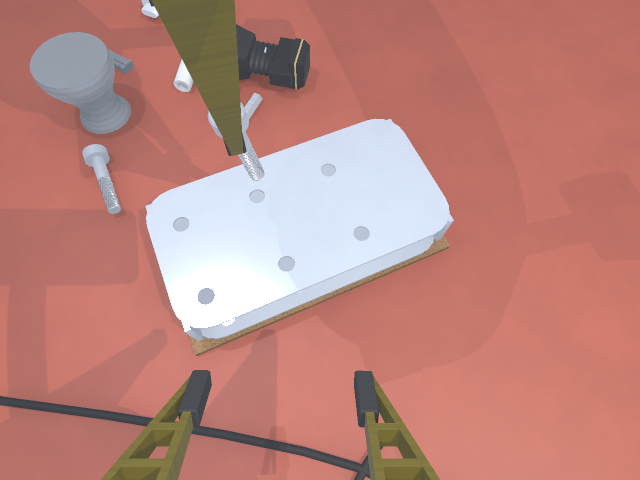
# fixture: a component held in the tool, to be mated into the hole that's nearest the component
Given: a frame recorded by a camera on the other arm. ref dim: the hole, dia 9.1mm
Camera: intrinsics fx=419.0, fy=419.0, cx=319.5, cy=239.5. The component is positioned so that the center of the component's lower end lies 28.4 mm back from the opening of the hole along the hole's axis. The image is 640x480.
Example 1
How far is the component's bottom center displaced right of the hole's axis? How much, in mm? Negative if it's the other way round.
2.8

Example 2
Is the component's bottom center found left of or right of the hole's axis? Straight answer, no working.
right

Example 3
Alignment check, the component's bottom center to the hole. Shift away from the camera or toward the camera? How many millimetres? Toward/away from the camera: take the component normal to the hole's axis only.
away, 3.8 mm

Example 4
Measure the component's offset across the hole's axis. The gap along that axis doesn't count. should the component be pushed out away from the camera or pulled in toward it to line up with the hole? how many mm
pushed out away from the camera, 3.8 mm

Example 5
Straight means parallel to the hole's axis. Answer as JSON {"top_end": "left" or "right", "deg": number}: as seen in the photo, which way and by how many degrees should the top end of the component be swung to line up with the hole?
{"top_end": "right", "deg": 8}

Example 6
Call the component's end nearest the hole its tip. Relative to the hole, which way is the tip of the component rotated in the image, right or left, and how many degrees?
Right, 8 degrees

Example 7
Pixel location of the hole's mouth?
[257, 196]

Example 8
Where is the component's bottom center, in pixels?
[257, 174]

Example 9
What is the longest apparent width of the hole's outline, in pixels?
16 px

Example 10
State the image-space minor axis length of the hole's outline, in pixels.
14 px

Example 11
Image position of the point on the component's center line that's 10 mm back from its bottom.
[252, 164]

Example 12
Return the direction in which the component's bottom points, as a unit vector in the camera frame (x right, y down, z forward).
[0.12, 0.35, 0.93]

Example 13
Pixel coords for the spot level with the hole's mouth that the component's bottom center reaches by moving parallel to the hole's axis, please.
[263, 200]
